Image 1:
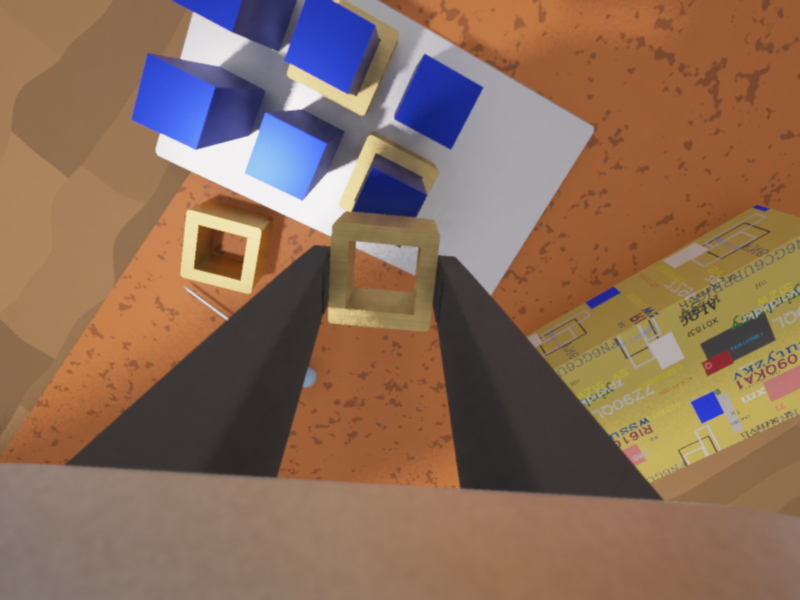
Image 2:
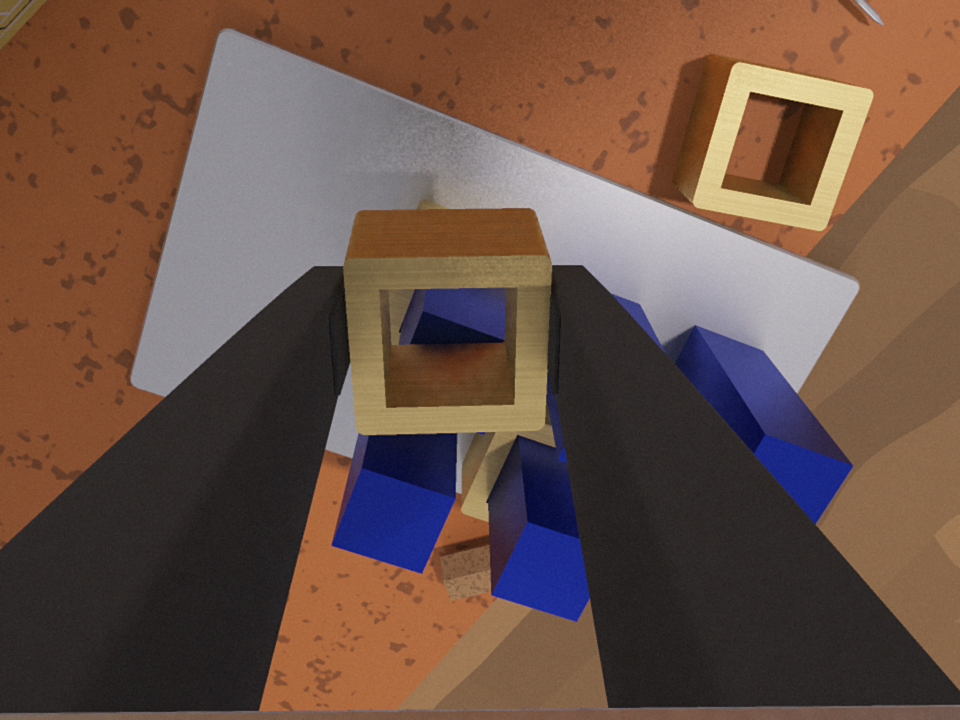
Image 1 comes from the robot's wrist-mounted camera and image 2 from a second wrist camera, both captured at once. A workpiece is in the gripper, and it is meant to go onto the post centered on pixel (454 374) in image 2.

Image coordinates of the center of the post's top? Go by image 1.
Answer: (386, 209)
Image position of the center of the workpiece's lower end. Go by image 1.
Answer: (385, 260)
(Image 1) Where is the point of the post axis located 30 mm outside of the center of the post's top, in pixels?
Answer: (385, 233)
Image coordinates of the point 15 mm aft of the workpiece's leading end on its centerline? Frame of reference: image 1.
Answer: (383, 272)
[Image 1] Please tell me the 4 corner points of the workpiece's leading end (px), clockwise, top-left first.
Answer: (342, 210), (436, 219), (426, 307), (338, 299)
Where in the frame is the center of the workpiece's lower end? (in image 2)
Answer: (447, 292)
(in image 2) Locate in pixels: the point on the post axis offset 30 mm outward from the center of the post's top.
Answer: (451, 455)
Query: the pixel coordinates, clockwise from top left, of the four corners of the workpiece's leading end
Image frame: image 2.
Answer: (354, 209), (536, 207), (531, 366), (365, 369)
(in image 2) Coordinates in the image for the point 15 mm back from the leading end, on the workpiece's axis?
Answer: (448, 329)
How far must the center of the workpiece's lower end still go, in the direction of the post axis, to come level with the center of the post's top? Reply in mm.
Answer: 1.9 mm
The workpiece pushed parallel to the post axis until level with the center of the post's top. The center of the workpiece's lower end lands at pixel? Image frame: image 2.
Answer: (447, 288)
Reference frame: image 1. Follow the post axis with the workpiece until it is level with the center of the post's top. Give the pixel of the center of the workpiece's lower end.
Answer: (385, 258)
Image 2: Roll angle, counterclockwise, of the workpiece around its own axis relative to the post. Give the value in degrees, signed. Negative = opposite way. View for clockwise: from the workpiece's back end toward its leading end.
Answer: 21
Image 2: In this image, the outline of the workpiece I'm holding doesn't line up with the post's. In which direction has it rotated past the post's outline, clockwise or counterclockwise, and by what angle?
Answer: Counterclockwise, 21°.
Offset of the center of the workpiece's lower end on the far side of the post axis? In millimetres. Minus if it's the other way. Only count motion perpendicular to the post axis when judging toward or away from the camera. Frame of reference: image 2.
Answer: -17.1
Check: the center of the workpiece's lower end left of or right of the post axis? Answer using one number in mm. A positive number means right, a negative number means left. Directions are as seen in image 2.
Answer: -2.1
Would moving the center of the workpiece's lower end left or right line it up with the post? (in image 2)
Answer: Right
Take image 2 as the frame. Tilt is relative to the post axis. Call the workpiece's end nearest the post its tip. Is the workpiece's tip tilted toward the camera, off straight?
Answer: Yes.
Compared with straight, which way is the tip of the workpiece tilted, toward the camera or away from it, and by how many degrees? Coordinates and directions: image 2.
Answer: Toward the camera, 5°
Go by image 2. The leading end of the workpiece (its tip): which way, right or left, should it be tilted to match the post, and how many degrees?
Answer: Right, 2°
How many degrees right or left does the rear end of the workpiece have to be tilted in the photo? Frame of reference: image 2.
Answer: 2° left.
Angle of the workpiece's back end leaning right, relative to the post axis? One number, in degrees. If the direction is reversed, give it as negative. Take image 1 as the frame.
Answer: -2
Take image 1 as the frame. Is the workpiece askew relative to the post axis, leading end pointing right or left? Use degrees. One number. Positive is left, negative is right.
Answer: -2
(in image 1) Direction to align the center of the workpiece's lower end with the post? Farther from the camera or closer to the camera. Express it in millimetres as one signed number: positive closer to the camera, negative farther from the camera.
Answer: 17.2
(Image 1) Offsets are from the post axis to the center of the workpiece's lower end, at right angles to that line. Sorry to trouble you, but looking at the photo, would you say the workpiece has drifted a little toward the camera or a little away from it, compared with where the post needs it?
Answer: away
